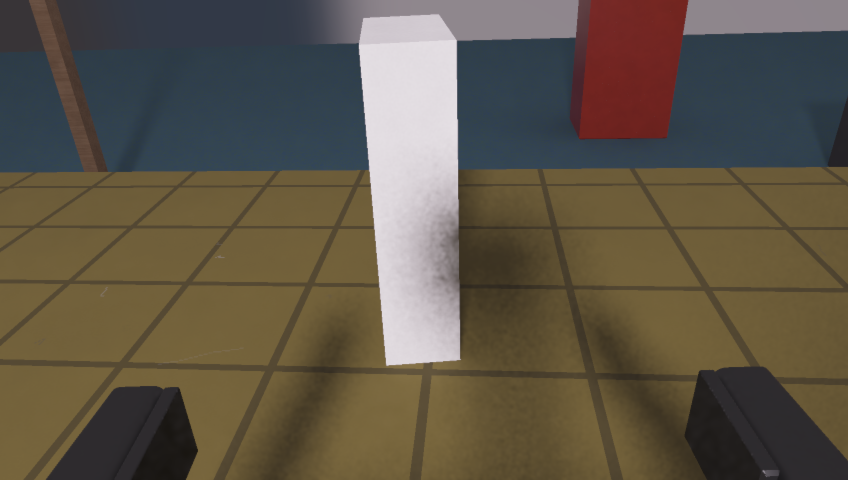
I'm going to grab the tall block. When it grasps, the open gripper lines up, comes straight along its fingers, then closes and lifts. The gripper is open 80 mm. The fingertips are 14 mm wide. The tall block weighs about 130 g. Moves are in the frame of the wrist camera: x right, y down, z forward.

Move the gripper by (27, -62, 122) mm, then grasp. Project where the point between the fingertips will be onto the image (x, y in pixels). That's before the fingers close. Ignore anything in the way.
(503, 145)

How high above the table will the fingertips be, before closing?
64 mm

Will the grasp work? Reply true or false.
false
